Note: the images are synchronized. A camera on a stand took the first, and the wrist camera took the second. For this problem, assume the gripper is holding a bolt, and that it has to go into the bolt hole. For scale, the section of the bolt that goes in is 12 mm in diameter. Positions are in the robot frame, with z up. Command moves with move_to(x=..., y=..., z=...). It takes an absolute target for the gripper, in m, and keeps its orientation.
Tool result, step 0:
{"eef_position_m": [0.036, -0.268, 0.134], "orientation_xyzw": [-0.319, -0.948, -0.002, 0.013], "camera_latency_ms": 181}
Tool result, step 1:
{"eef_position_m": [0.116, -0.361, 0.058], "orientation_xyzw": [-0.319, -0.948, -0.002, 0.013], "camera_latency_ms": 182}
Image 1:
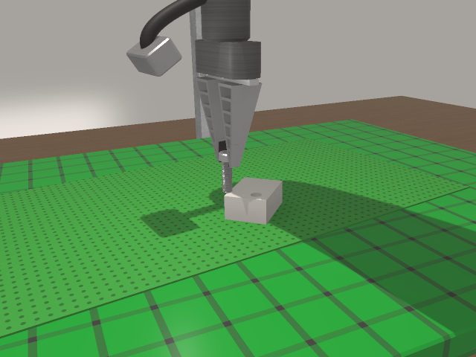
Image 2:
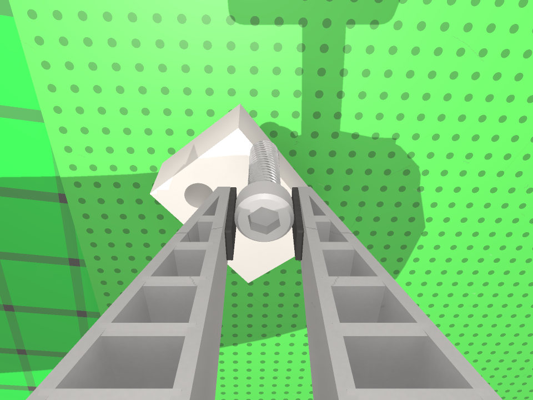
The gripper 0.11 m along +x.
move_to(x=0.226, y=-0.361, z=0.058)
